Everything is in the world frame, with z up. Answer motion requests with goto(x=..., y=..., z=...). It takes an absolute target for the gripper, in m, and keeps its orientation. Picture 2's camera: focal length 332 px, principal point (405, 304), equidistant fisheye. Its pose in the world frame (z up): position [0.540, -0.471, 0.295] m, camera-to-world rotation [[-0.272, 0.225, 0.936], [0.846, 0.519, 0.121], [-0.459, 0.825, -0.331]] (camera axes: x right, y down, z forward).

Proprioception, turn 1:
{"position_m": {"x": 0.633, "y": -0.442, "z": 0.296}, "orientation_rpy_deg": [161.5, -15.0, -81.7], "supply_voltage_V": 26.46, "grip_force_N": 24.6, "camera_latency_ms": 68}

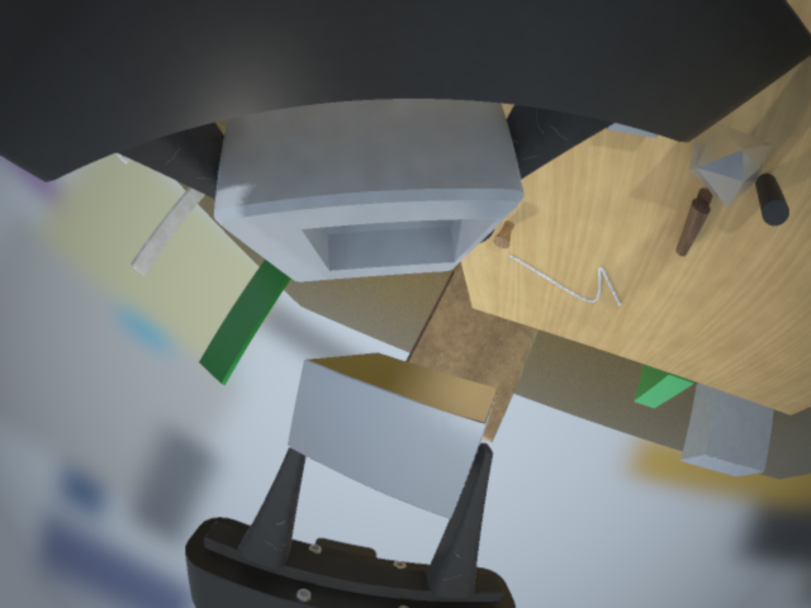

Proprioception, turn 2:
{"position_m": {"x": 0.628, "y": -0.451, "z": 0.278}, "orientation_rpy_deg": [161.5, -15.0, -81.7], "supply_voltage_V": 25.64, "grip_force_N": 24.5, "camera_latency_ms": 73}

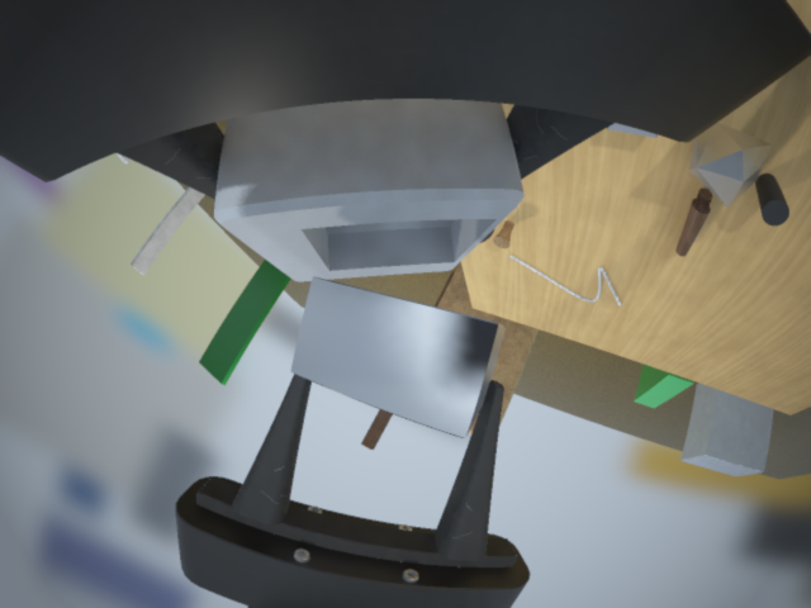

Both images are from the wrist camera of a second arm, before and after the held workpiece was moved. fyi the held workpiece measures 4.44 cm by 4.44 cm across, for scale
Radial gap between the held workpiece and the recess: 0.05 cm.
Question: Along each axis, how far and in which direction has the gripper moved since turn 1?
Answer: {"x": -0.005, "y": -0.009, "z": -0.018}

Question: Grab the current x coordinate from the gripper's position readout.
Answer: 0.628 m

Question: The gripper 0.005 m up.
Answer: goto(x=0.628, y=-0.451, z=0.283)
